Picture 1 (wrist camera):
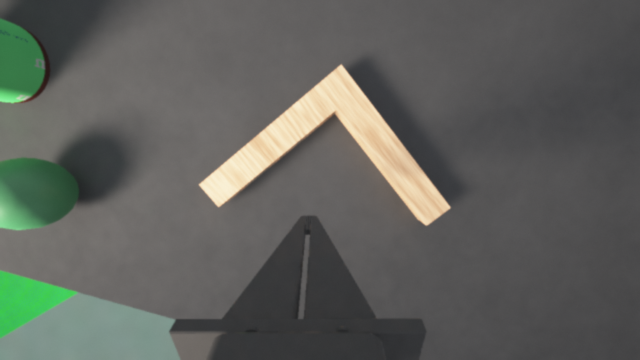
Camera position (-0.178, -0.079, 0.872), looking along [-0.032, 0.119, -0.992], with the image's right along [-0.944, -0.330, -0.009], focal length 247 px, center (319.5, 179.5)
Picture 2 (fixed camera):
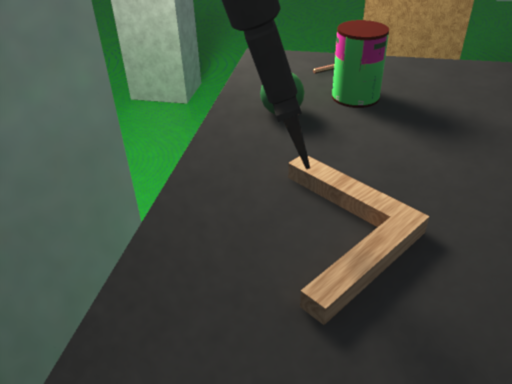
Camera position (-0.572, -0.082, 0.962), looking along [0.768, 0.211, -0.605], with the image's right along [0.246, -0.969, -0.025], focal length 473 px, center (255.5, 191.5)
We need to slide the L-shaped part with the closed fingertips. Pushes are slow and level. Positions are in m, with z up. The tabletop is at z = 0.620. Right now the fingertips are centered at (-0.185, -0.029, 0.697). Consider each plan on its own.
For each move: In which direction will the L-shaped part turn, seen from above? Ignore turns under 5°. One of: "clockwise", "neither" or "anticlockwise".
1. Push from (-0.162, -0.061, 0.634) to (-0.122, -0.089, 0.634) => clockwise
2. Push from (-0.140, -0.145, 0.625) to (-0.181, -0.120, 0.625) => clockwise
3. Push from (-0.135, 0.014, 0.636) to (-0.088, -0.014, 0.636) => clockwise
